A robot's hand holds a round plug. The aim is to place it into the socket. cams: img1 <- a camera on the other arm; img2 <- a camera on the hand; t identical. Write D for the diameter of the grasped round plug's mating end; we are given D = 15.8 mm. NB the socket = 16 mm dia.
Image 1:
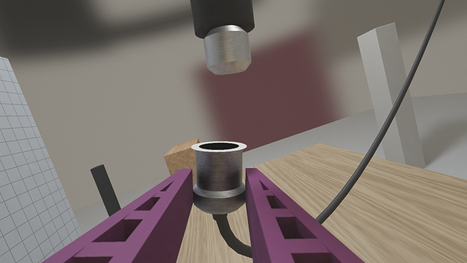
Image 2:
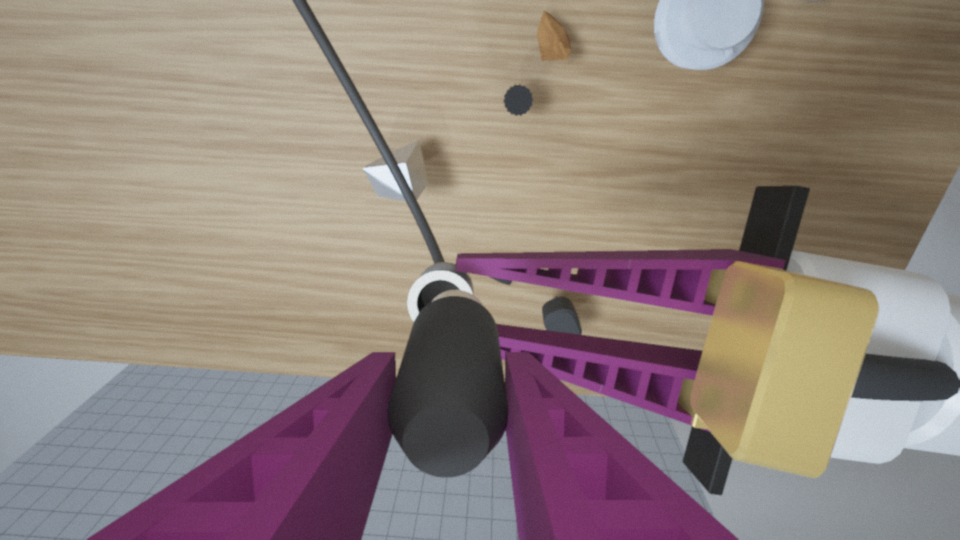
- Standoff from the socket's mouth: 27.8 mm
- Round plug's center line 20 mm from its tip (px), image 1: [222, 12]
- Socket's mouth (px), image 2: [440, 303]
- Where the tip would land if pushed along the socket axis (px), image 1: [230, 148]
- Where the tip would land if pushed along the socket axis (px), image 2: [459, 293]
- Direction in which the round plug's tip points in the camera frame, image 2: [-0.02, -0.28, 0.96]
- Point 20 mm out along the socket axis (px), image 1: [218, 95]
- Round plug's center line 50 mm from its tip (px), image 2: [446, 431]
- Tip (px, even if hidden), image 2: [456, 314]
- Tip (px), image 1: [230, 72]
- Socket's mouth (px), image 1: [219, 146]
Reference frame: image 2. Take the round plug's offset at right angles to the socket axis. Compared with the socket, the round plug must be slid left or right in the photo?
Left
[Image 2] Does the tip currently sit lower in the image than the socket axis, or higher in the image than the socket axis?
Higher
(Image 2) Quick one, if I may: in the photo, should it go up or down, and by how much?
Down, 3.5 mm
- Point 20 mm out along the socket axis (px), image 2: [435, 319]
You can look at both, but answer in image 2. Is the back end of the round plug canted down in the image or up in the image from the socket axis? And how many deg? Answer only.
Down, 7°
